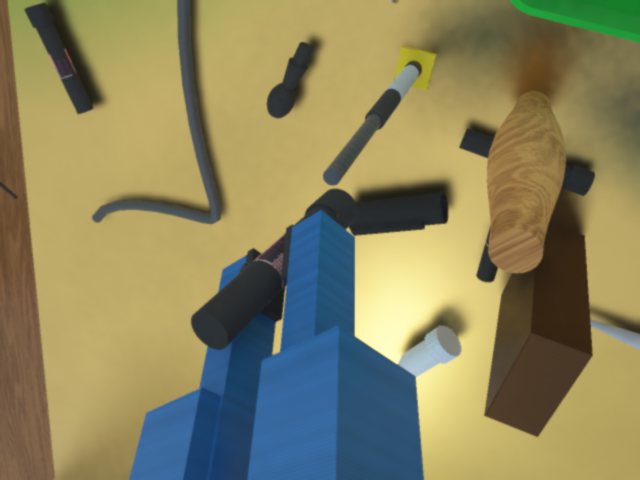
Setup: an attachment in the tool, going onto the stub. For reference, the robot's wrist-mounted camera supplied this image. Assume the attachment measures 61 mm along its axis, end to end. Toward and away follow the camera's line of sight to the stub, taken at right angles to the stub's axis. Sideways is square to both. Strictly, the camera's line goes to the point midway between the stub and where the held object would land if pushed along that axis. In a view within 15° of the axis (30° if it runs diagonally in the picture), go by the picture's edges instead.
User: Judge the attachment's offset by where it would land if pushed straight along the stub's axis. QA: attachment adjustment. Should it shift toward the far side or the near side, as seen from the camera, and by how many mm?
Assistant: Near side, 2.1 mm
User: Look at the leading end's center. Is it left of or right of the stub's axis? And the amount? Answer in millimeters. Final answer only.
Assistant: 7.0 mm right
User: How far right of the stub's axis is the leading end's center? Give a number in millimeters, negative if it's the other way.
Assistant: 7.0
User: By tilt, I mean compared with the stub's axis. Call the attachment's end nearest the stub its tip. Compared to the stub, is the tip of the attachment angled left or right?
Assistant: Right.
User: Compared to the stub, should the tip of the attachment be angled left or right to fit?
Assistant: Left.
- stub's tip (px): [331, 177]
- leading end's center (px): [339, 206]
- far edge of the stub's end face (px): [327, 183]
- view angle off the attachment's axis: 39°
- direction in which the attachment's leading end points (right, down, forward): [0.47, -0.47, 0.74]
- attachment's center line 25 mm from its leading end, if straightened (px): [309, 251]
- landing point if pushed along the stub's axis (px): [347, 195]
